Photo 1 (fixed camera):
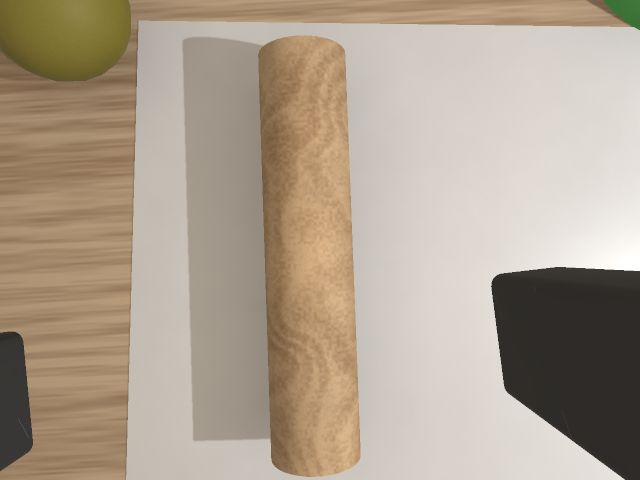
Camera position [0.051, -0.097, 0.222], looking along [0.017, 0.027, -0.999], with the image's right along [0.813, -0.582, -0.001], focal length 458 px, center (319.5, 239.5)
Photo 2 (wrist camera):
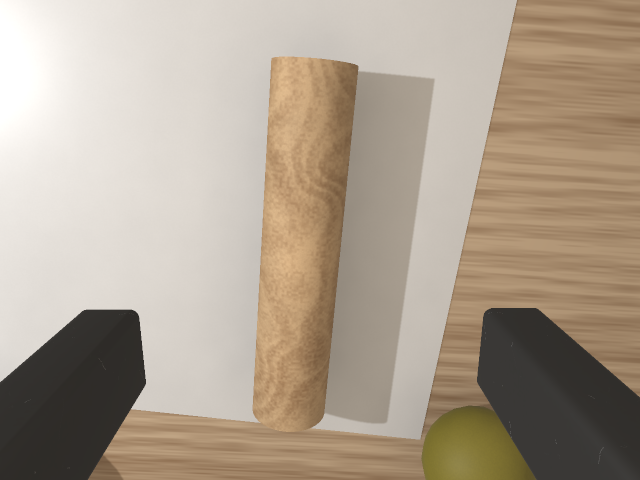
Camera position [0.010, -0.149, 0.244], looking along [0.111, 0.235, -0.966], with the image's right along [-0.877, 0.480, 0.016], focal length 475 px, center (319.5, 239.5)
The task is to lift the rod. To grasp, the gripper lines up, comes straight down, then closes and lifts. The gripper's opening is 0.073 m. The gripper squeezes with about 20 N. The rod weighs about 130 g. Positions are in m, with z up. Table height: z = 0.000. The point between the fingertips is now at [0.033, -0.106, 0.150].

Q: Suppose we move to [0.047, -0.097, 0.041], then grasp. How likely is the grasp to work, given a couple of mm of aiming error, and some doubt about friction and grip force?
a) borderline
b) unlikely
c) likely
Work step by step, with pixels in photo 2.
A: Open fingertips: [213, 259] and [377, 258]
Their height above the table: 0.041 m
Way in: clear.
Between the pads: nothing. They close 0.002 m short of it.
Answer: b
